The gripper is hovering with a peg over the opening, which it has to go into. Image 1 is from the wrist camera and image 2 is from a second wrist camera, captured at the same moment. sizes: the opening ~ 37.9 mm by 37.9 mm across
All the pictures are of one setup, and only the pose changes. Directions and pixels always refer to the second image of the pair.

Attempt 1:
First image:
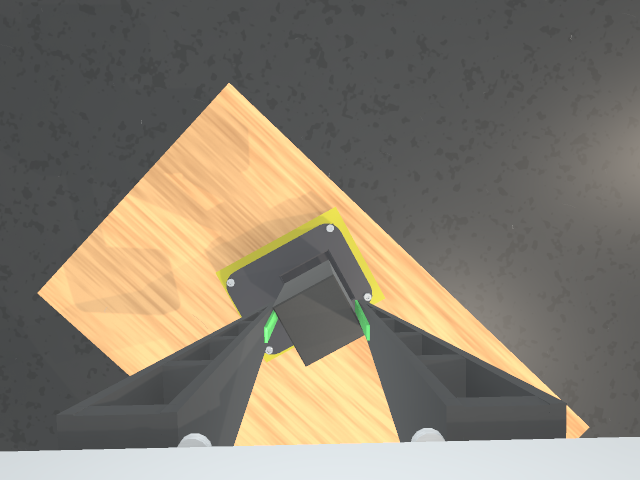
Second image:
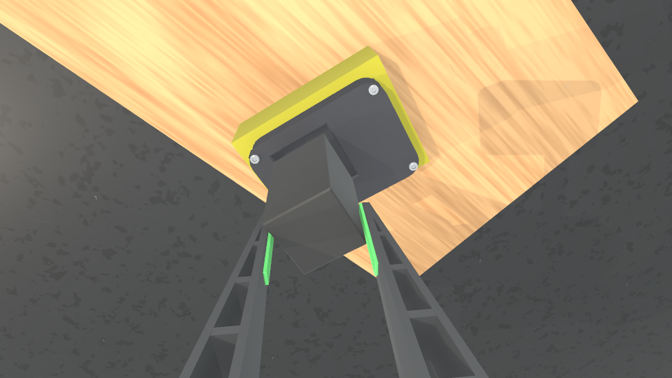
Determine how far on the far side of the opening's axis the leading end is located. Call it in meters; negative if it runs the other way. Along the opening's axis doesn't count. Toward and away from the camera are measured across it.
-0.0020

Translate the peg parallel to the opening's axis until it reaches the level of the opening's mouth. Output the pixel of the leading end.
[313, 163]

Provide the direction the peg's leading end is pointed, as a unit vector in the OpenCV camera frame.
[-0.06, -0.48, 0.88]

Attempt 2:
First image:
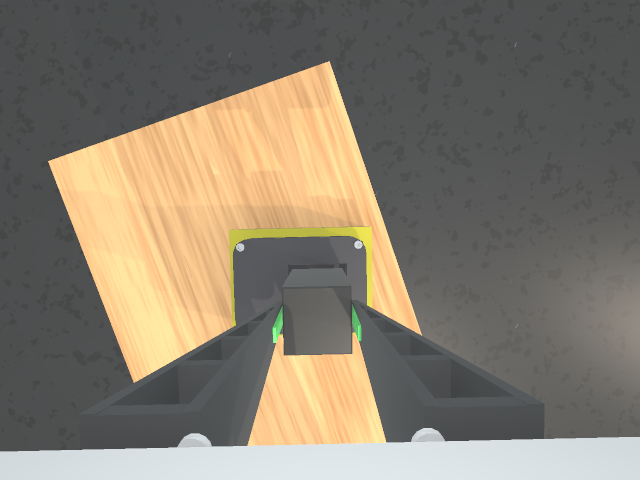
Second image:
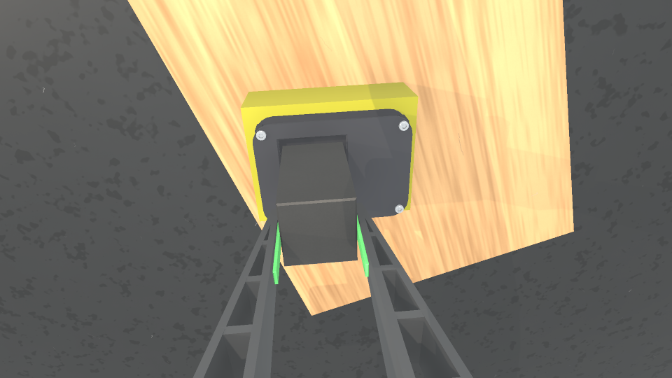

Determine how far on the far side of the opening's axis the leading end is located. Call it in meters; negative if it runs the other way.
0.0000

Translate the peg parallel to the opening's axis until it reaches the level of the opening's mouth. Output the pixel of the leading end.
[314, 168]

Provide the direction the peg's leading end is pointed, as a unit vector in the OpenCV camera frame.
[-0.07, -0.48, 0.88]

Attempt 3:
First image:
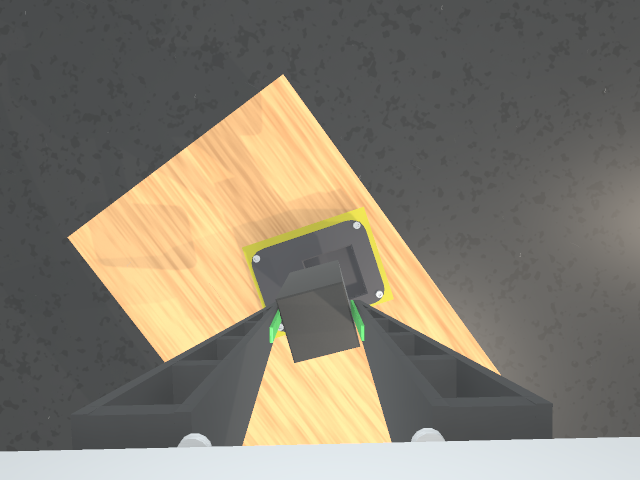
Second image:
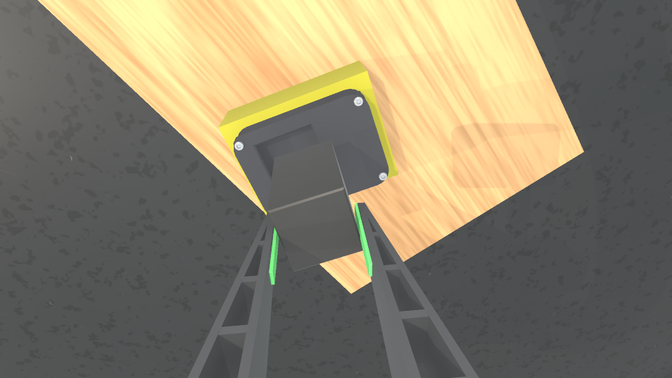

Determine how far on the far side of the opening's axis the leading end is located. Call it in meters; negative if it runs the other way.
-0.0046

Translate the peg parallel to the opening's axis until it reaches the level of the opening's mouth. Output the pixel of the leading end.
[310, 155]

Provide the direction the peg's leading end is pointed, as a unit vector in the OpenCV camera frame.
[-0.09, -0.43, 0.90]

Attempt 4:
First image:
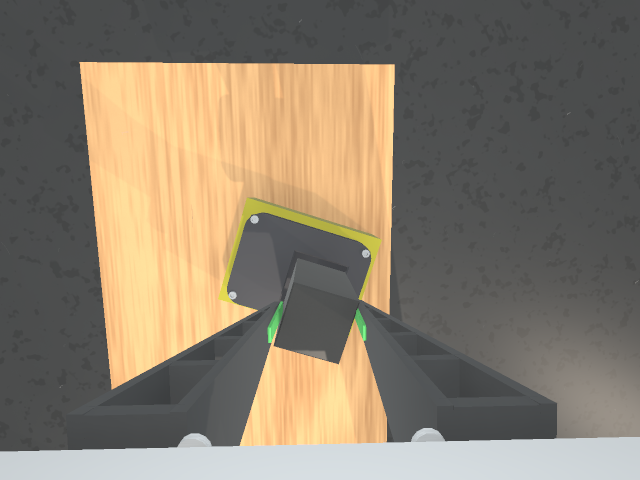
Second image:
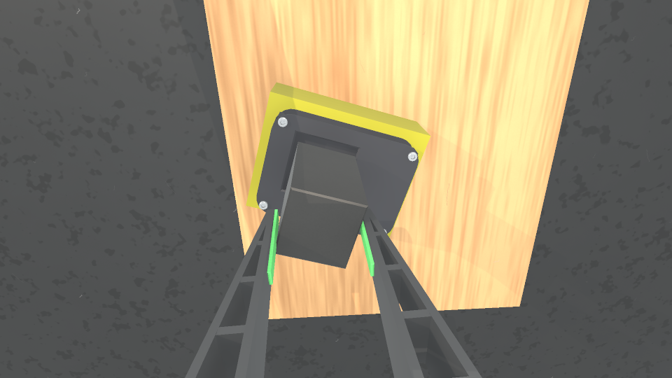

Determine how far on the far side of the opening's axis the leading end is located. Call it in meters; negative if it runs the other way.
0.0000

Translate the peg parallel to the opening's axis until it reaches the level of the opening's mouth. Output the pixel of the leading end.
[319, 169]

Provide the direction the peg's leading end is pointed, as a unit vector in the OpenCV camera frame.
[-0.03, -0.41, 0.91]

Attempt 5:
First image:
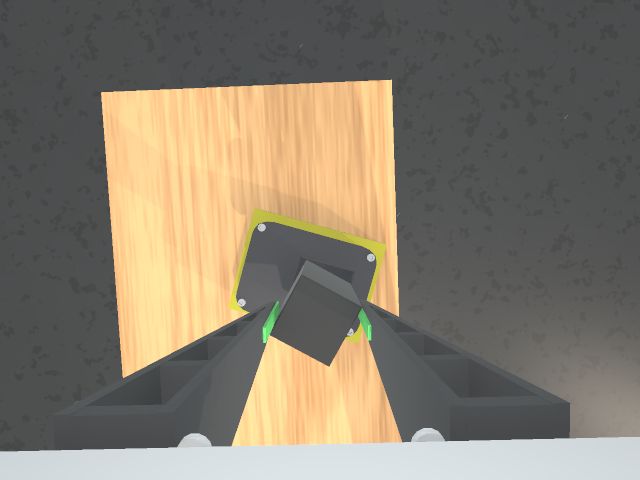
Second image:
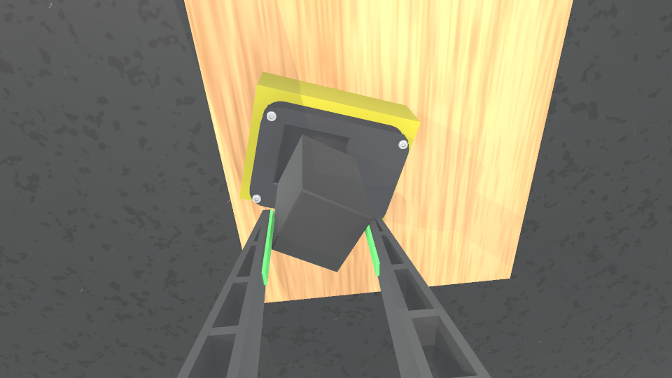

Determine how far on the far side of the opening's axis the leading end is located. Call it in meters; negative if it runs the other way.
+0.0005

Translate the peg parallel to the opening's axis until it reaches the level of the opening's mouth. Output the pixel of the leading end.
[315, 162]

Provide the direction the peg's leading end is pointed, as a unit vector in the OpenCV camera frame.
[-0.07, -0.48, 0.88]

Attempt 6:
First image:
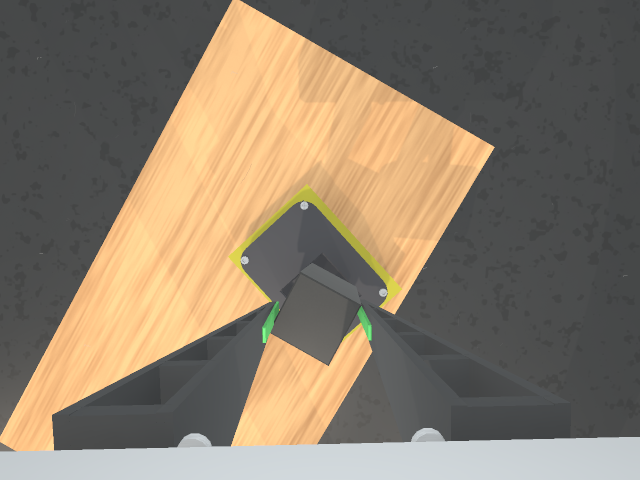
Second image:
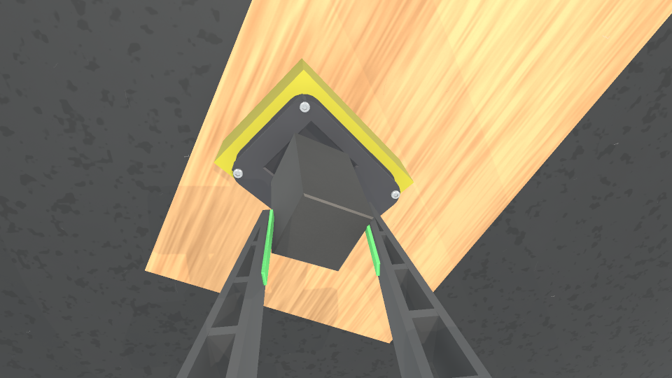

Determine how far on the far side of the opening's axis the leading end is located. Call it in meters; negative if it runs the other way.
-0.0014

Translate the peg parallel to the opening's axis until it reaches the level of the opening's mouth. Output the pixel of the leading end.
[308, 164]

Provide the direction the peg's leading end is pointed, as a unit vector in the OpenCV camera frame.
[-0.14, -0.52, 0.84]
